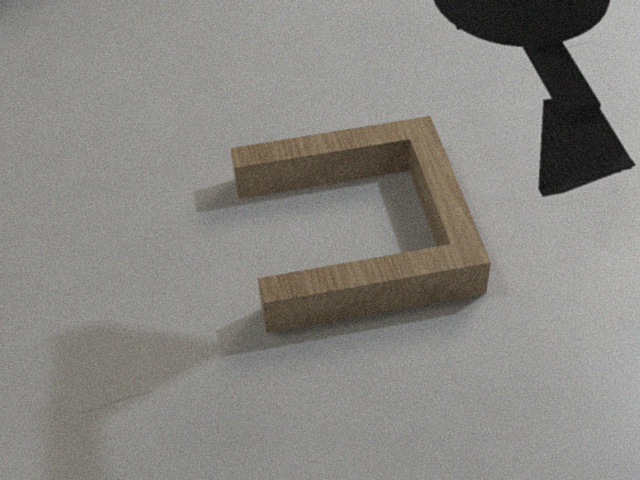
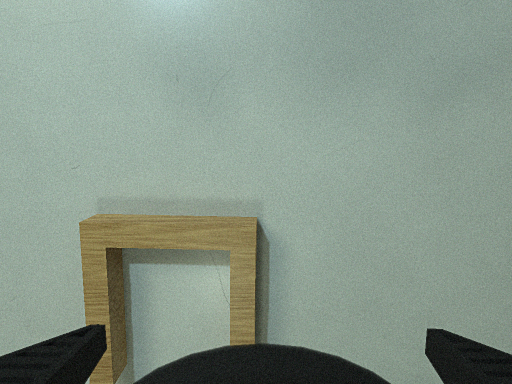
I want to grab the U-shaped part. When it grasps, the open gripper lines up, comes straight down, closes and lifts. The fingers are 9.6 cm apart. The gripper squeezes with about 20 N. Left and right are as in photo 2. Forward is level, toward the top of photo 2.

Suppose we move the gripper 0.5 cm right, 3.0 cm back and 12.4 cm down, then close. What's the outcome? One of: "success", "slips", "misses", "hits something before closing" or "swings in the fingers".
success

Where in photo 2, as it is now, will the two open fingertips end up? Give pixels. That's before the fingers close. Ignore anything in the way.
(200, 272) and (345, 274)
